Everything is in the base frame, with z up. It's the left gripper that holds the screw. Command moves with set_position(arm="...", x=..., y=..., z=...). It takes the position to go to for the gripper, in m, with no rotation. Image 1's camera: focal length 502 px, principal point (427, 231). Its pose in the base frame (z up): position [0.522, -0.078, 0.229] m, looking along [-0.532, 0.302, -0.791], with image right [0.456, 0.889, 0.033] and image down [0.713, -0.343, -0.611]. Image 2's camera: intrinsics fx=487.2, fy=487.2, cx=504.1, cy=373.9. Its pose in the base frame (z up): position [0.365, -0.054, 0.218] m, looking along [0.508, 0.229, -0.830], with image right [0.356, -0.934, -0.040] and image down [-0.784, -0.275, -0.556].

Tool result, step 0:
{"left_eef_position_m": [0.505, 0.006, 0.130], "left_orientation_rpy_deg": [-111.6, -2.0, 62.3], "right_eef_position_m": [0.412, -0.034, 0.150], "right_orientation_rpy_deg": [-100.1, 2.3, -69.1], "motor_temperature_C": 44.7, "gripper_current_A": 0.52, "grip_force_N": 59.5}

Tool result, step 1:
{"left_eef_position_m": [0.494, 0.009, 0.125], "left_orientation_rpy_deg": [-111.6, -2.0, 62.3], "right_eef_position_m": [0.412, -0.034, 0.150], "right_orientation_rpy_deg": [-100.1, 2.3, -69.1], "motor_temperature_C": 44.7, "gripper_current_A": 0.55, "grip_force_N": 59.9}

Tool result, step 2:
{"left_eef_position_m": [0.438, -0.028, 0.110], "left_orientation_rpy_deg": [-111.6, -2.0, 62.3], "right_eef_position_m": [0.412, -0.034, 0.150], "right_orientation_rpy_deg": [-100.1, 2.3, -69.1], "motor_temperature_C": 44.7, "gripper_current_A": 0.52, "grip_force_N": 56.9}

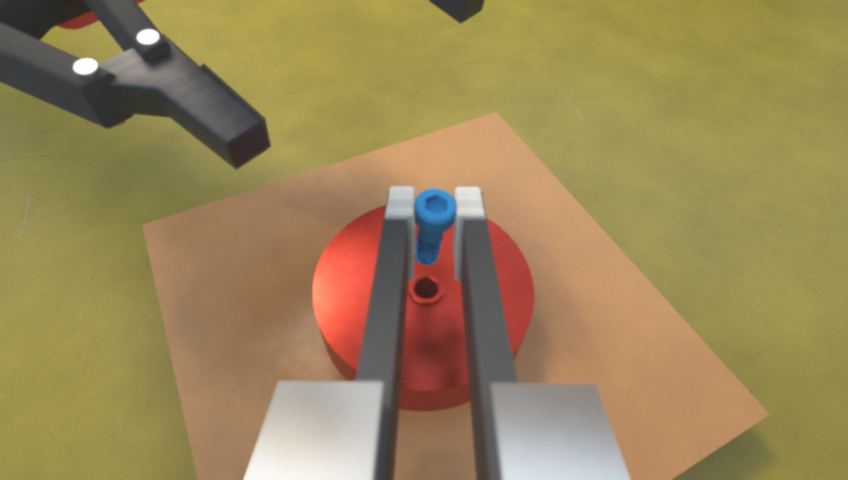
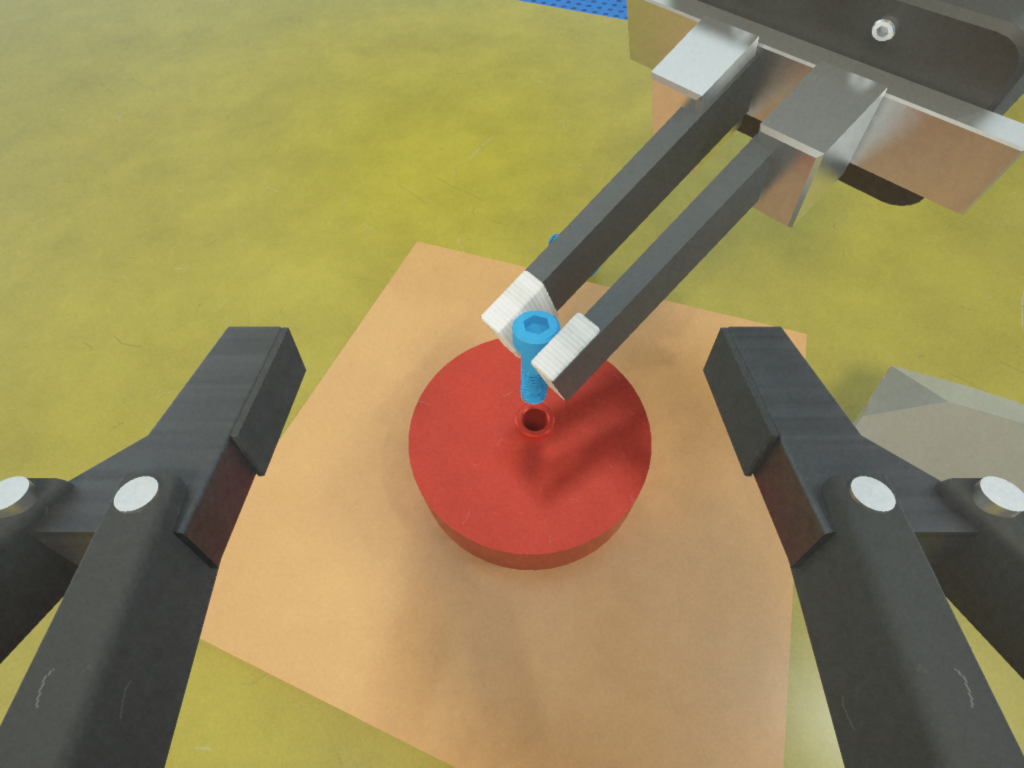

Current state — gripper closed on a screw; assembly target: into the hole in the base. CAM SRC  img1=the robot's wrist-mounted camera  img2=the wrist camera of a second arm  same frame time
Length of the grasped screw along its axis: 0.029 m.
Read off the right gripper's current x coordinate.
0.412 m
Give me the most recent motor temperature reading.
44.7 C
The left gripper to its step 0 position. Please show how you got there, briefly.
Now at [0.438, -0.028, 0.110]
Move by [0.067, 0.034, 0.020]
x: 0.438 + 0.067 = 0.505
y: -0.028 + 0.034 = 0.006
z: 0.110 + 0.020 = 0.130
Answer: set_position(arm="left", x=0.505, y=0.006, z=0.130)
